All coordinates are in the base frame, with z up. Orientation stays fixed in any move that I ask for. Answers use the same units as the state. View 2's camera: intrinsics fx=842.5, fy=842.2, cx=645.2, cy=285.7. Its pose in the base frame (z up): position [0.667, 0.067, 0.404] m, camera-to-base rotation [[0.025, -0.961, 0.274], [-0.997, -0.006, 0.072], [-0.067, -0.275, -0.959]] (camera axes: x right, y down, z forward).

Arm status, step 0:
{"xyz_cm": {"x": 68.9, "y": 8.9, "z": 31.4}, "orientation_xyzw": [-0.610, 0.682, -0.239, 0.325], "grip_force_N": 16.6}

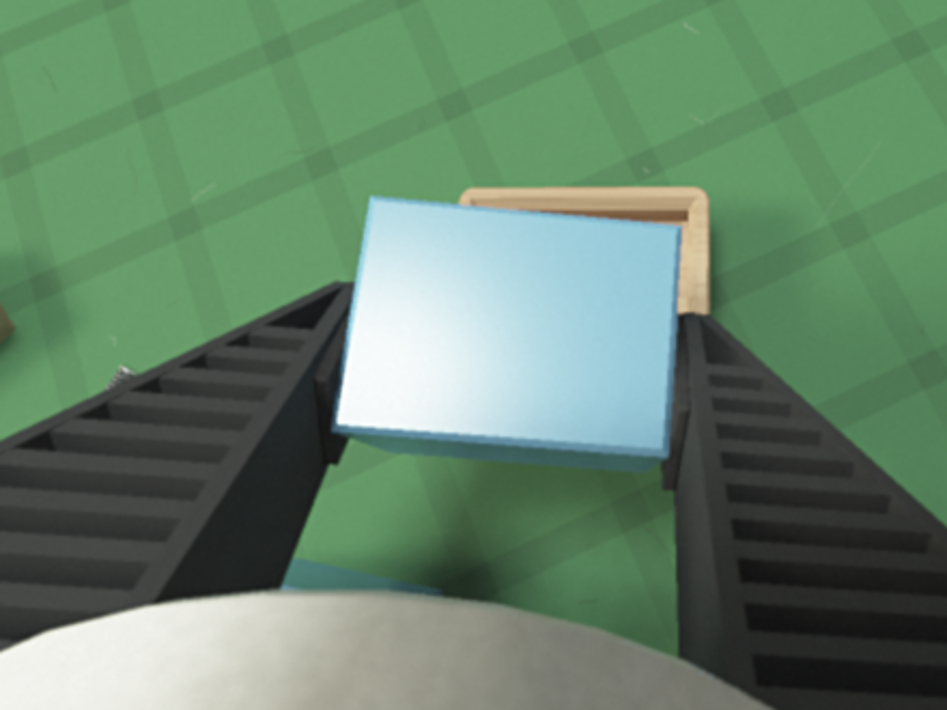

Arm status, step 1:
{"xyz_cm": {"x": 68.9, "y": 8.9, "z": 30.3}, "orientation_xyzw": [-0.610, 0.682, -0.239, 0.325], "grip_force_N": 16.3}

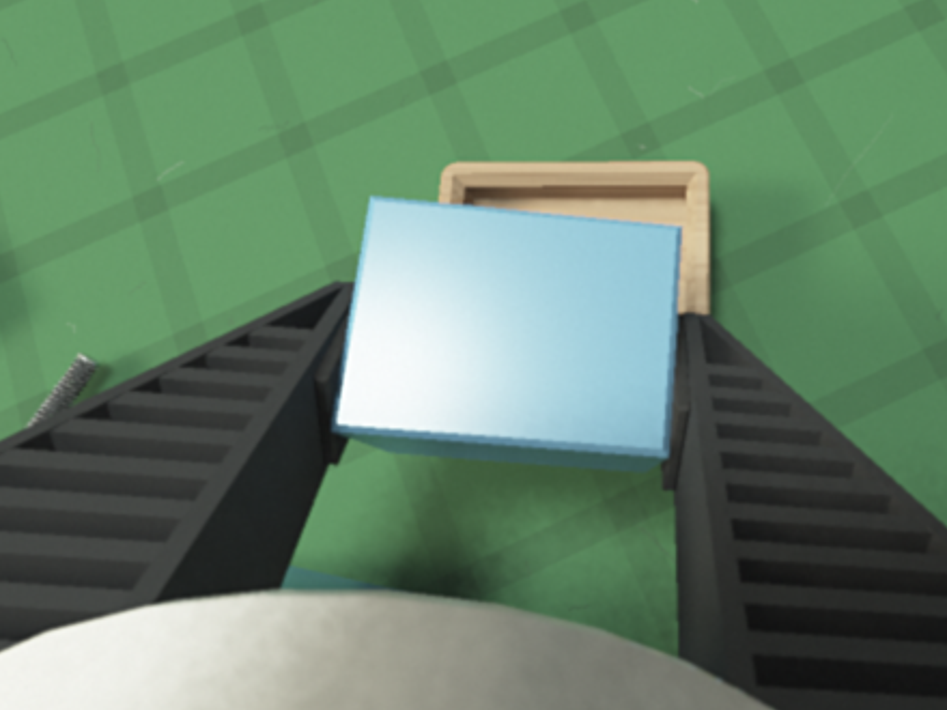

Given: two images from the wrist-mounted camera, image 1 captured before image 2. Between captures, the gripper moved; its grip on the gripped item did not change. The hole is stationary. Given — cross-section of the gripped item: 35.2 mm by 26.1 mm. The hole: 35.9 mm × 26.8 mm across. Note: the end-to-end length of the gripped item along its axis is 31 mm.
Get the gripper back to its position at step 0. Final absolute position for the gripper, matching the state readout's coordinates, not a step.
{"x": 68.9, "y": 8.9, "z": 31.4}
